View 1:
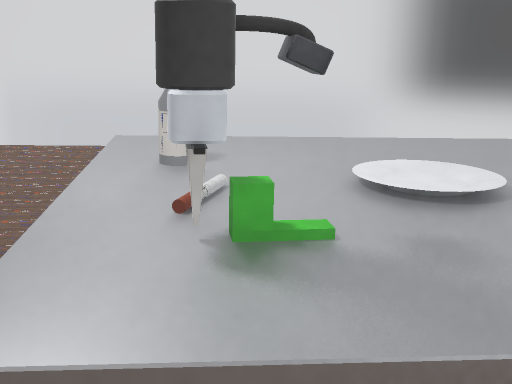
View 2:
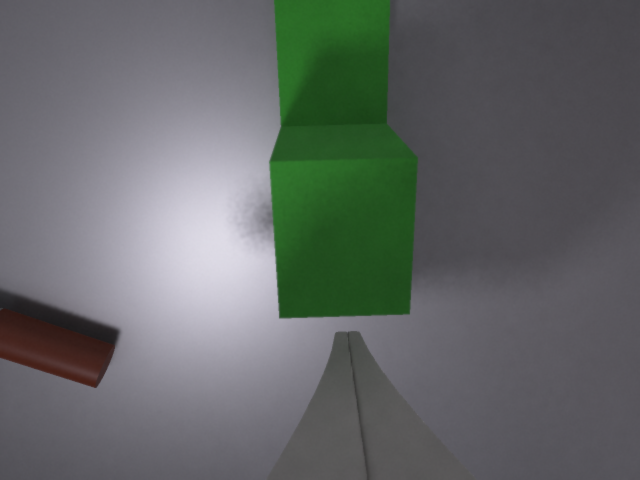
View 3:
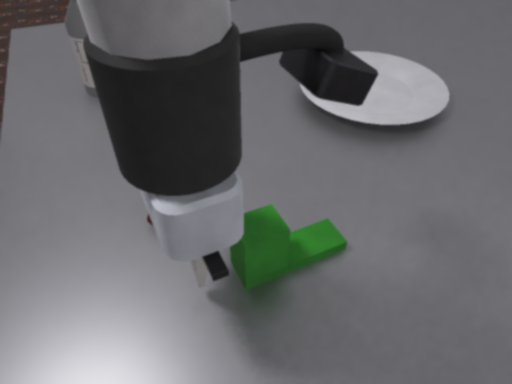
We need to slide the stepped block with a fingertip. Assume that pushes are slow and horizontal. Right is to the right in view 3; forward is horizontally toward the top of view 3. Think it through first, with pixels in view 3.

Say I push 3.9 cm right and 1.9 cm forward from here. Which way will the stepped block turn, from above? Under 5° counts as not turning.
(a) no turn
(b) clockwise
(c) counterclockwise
Center of mass: (271, 246)
Path: (201, 283) to (249, 264)
Looking along the push, its line passes 0.4 cm right of the center of mass.
That leaves almost no lever to turn it.
Answer: a
